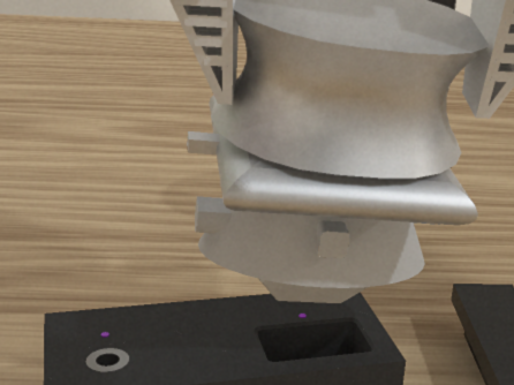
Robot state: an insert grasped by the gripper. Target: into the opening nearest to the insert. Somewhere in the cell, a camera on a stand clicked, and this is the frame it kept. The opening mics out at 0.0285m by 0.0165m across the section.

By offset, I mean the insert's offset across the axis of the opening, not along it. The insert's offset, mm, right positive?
-2.7 mm
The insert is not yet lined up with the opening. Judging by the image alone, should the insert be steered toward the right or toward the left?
Toward the right
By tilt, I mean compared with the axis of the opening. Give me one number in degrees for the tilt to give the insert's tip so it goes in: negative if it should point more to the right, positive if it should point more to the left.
-6°
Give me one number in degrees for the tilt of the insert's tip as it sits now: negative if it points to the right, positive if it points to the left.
+6°
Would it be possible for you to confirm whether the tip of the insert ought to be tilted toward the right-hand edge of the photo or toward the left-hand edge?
It ought to be tilted toward the right-hand edge.
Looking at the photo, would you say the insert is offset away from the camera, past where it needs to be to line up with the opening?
No
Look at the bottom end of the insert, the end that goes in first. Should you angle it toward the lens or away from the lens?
toward
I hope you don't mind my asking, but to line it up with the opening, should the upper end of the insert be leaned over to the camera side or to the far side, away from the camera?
Far side
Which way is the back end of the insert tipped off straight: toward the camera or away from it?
The back end is tipped toward the camera.
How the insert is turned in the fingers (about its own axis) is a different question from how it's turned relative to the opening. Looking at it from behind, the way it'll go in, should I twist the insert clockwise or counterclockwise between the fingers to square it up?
clockwise
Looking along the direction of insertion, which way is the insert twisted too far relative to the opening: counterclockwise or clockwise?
clockwise
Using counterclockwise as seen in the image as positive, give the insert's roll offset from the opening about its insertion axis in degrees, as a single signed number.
-6
